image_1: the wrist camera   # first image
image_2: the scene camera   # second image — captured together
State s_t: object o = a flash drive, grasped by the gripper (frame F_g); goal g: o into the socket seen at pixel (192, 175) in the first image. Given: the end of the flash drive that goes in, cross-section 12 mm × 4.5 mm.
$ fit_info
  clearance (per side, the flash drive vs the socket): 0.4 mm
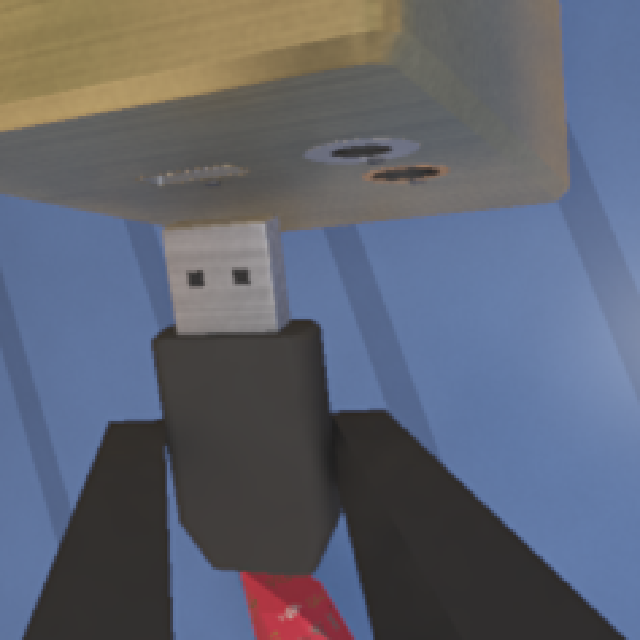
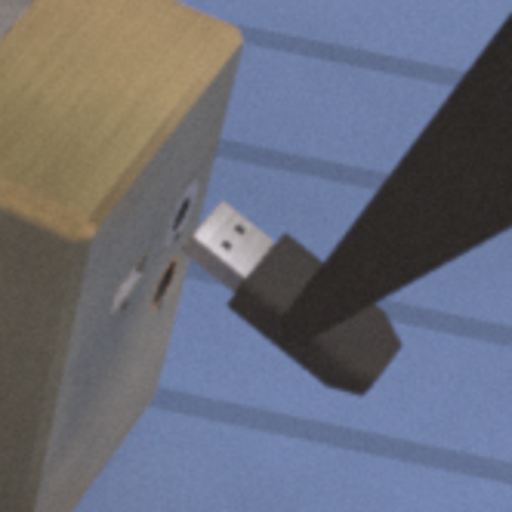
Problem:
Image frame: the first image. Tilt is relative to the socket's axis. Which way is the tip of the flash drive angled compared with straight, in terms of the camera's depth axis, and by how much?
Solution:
Toward the camera, 17°
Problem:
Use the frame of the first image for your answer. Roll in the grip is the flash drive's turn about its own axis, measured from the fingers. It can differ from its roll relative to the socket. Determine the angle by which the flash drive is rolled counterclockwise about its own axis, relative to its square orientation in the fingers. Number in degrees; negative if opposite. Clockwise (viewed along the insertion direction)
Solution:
26
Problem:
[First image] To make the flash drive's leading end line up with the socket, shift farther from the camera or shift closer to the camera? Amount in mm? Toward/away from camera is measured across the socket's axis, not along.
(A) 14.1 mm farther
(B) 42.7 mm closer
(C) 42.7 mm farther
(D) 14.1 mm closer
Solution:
A
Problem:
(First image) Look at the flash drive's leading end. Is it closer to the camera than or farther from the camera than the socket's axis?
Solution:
Closer
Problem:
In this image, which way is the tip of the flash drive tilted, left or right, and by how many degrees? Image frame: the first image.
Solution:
Left, 5 degrees
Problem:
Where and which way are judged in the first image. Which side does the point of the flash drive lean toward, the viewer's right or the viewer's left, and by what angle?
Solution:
The viewer's left, 5°
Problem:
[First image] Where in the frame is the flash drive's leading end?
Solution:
[219, 221]
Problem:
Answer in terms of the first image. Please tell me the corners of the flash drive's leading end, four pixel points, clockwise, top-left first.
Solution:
[160, 228], [177, 220], [278, 213], [264, 221]
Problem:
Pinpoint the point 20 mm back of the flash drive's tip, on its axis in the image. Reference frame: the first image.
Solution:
[242, 397]
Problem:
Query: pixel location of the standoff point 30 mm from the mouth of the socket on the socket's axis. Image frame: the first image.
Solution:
[203, 422]
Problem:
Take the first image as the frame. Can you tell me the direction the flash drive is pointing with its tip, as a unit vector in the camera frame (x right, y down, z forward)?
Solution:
[-0.14, -0.96, -0.25]
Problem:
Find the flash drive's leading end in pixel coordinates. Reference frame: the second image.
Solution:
[201, 224]
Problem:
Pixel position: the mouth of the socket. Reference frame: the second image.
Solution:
[129, 283]
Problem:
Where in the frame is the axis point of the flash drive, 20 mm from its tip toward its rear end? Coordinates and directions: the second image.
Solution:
[290, 296]
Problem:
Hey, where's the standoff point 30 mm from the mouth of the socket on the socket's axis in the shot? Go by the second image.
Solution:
[282, 353]
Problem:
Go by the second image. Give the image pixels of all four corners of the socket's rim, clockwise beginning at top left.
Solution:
[147, 251], [142, 273], [110, 316], [115, 294]
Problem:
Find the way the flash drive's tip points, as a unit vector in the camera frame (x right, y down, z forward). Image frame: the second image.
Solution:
[-0.78, -0.63, 0.01]
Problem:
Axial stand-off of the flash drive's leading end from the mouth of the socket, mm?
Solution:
7.7 mm
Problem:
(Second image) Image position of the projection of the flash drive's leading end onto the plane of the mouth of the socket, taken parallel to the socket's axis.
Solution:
[162, 207]
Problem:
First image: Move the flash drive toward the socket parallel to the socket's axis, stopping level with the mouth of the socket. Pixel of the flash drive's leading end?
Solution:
[216, 149]
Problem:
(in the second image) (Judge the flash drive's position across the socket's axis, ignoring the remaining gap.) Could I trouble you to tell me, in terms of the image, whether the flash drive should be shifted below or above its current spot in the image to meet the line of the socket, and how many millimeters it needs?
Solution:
Below, 14.3 mm
